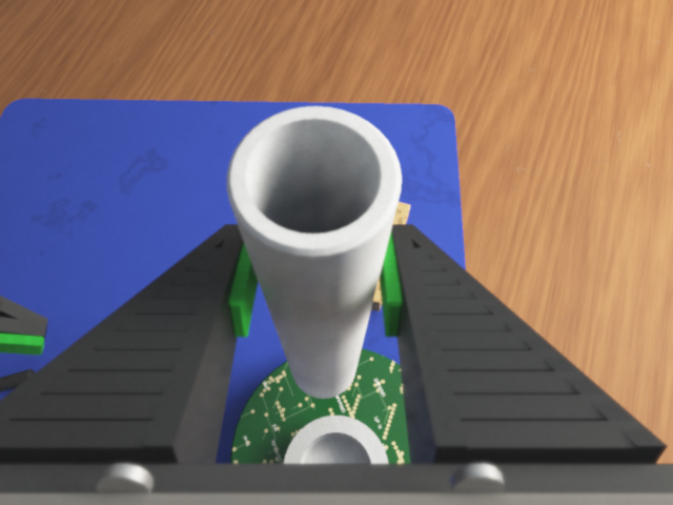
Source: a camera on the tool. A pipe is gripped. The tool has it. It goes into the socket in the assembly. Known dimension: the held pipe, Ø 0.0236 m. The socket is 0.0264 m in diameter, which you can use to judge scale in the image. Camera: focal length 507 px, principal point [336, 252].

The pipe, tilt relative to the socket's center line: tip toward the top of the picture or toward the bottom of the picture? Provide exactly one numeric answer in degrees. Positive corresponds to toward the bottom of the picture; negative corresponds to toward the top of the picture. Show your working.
Tip at [323, 365]
50 mm back along its center line: [321, 328]
If it were straight, that would be at [314, 324]
The difference has a component of 4.0 px toward the bottom of the picture
At about 3.53 px/mm, that's 4.0 / 3.53 = 1.1 mm
Its top leans asin(1.1 / 50) = 1° that way, so its tip points toward the top of the picture
Answer: -1
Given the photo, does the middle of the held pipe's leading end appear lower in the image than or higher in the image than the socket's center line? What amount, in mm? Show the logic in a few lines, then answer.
Tip at [323, 365], socket at [335, 470]
Gap along the axis ≈ 15.4 mm
Pushed straight in, it lands at [325, 373]
Its miss has a component of 96.6 px toward the top of the picture
Scale that way ≈ 2.78 px/mm
Offset = 96.6 / 2.78 = 34.7 mm
Answer: Higher, 34.7 mm
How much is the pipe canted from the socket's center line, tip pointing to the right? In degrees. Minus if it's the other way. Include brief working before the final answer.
Tip at [323, 365]
50 mm back along its center line: [321, 328]
If it were straight, that would be at [314, 324]
The difference has a component of 7.2 px to the right
At about 3.64 px/mm, that's 7.2 / 3.64 = 2.0 mm
Its top leans asin(2.0 / 50) = 2° that way, so its tip points to the left
Answer: -2
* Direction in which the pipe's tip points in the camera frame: [-0.01, 0.40, 0.91]
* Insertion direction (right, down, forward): [0.03, 0.42, 0.90]
